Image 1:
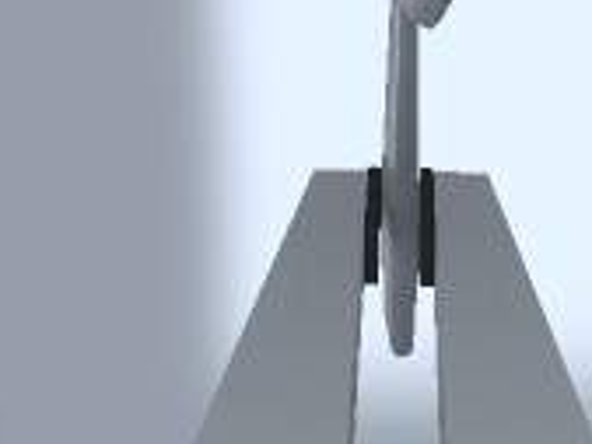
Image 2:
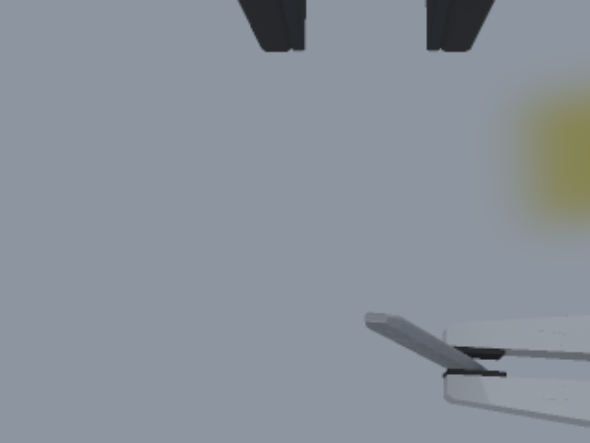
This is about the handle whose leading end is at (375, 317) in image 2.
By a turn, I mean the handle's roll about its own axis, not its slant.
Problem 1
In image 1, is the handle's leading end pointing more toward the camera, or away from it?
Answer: Away

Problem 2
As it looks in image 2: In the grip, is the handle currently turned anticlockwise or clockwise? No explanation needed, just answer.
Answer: Clockwise

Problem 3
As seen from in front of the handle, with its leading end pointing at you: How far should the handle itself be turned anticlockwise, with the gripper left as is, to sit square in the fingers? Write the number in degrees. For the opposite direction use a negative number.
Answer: +10
